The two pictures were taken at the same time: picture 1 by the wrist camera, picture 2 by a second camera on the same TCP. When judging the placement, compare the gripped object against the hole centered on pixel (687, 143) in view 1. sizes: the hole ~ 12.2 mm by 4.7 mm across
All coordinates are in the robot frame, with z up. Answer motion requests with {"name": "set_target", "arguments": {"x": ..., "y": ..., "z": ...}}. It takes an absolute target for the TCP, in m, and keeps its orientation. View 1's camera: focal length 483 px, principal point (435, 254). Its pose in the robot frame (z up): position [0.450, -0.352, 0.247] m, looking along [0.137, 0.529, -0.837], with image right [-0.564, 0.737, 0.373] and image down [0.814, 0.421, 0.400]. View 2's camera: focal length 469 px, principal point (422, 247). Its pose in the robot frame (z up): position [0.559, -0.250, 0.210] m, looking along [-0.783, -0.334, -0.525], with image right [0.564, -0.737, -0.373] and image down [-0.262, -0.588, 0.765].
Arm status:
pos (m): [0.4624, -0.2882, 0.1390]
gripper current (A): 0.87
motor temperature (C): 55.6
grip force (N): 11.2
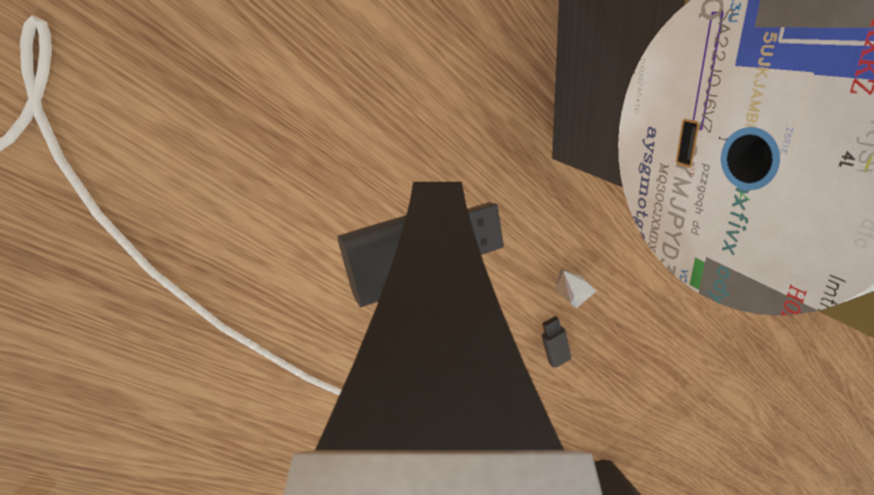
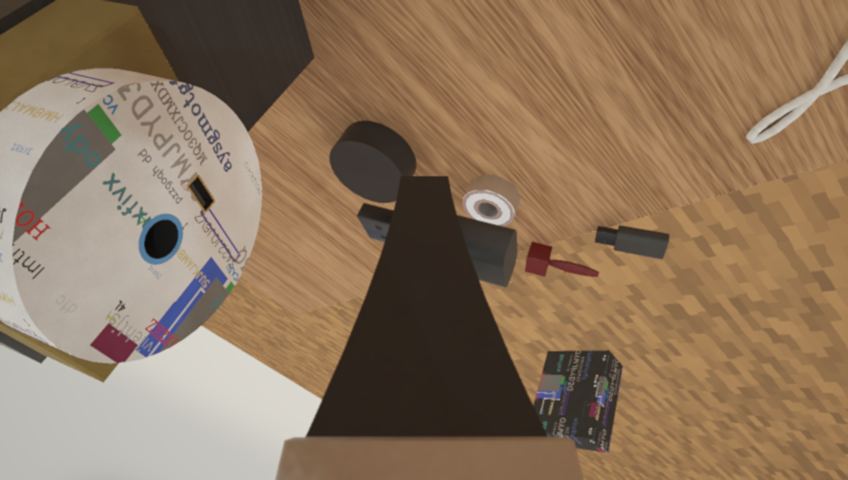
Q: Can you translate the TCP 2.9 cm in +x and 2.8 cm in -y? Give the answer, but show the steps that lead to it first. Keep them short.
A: Now at [0.4624, -0.2882, 0.1390]
Move by [0.0290, -0.0280, 0.0000]
x: 0.4624 + 0.0290 = 0.4914
y: -0.2882 - 0.0280 = -0.3162
z: 0.1390 + 0.0000 = 0.1390
Answer: {"name": "set_target", "arguments": {"x": 0.4914, "y": -0.3162, "z": 0.1390}}
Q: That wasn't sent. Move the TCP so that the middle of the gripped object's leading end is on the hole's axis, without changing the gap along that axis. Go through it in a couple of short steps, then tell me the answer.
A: Now at [0.4624, -0.2882, 0.1390]
Move by [-0.0087, -0.0077, -0.0004]
x: 0.4624 - 0.0087 = 0.4537
y: -0.2882 - 0.0077 = -0.2959
z: 0.1390 - 0.0004 = 0.1386
Answer: {"name": "set_target", "arguments": {"x": 0.4537, "y": -0.2959, "z": 0.1386}}
